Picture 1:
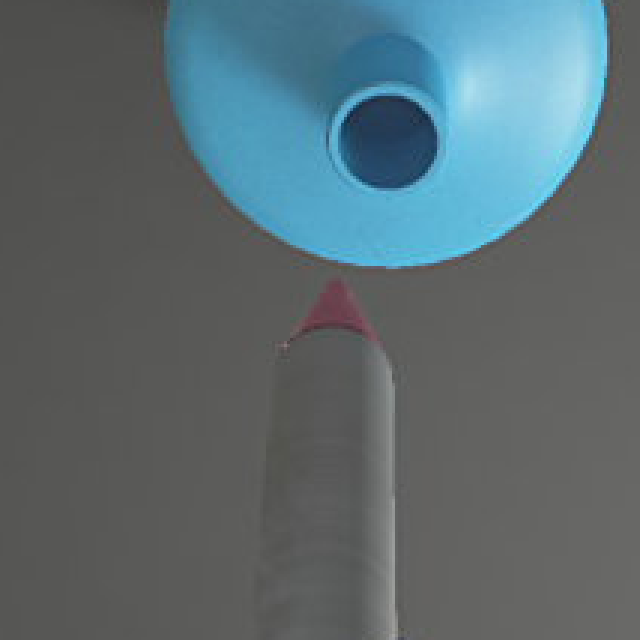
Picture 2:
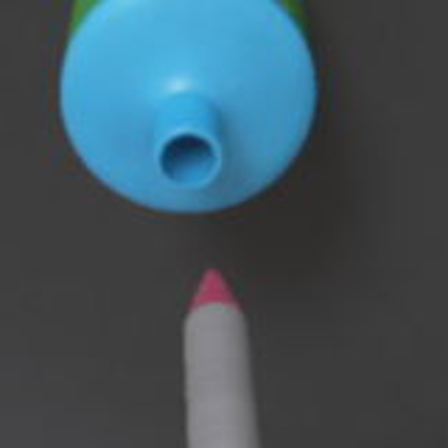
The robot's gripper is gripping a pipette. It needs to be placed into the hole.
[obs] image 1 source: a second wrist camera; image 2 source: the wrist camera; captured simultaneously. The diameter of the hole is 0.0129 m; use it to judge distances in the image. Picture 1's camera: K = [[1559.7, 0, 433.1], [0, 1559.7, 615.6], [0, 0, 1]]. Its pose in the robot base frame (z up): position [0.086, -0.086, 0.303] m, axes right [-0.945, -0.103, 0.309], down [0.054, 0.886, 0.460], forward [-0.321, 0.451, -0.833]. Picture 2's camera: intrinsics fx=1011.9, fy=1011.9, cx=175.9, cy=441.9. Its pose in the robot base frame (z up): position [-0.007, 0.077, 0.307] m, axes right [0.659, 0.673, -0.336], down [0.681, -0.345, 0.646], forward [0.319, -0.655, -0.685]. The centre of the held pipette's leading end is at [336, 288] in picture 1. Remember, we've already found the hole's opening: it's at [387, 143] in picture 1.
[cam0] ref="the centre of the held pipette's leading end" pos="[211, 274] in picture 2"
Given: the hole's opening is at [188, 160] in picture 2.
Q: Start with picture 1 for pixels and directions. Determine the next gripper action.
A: Swing the pipette's back end 2° to the near side, pivoting on its tip. Shift the pipette 6 mm right. Then slide it straight in.
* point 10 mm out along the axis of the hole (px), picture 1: [388, 175]
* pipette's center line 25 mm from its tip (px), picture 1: [331, 419]
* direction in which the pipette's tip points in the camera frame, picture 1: [-0.03, -0.66, 0.75]
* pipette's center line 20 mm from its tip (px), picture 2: [216, 335]
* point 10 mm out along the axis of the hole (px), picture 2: [188, 183]
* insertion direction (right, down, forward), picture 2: [0.01, -0.71, 0.70]
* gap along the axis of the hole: 39 mm
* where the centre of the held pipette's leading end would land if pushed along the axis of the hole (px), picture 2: [208, 173]
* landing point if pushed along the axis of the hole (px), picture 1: [343, 145]
